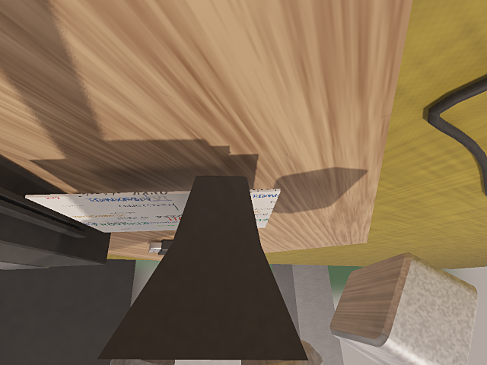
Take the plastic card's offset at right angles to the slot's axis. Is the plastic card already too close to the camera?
No

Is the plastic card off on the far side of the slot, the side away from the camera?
Yes

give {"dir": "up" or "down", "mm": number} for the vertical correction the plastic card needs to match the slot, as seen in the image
{"dir": "up", "mm": 1}

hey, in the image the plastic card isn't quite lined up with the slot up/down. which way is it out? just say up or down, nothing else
down

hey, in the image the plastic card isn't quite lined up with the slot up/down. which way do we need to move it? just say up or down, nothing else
up
